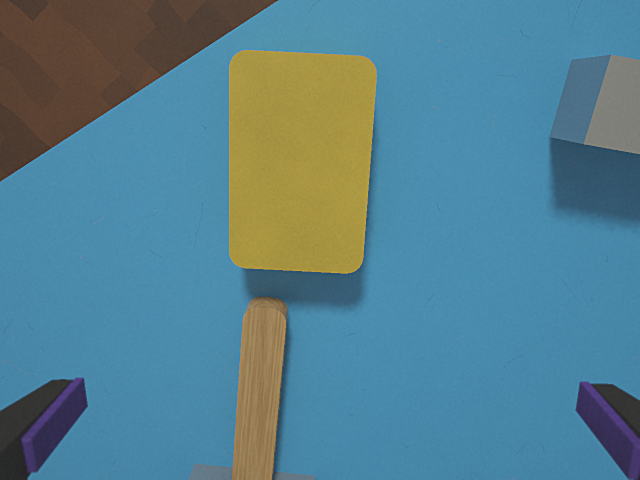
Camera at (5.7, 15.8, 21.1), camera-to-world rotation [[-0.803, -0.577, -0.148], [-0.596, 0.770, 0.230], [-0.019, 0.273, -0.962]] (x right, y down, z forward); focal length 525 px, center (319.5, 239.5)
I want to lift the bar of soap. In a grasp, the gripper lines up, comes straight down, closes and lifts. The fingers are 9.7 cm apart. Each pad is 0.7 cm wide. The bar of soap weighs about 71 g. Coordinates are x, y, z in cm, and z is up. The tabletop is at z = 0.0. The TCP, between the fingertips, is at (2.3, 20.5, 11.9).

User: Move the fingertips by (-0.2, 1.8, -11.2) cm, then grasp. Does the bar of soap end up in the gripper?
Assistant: No
